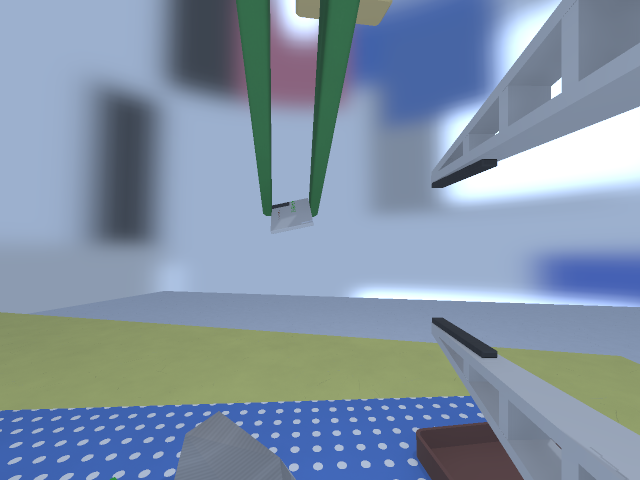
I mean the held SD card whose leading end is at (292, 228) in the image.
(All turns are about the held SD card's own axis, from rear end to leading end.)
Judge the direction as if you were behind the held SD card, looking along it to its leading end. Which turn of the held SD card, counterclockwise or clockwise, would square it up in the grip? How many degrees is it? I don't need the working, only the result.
Counterclockwise, 14 degrees
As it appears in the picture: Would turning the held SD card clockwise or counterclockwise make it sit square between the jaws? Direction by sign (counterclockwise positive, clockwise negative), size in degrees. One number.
-14
